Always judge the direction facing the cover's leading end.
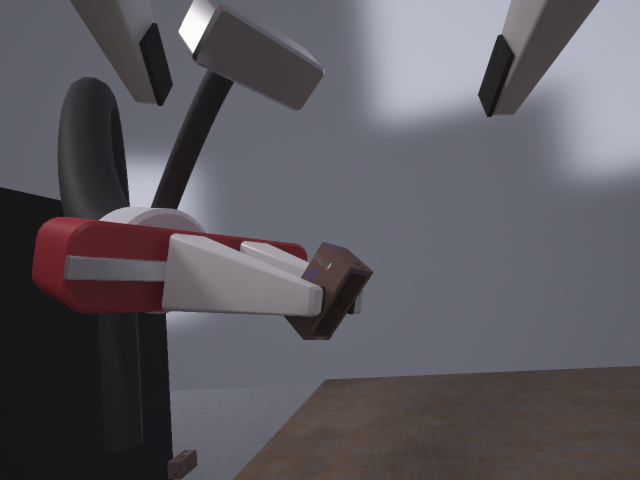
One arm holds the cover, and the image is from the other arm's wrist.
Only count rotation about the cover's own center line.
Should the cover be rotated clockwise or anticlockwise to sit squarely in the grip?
anticlockwise
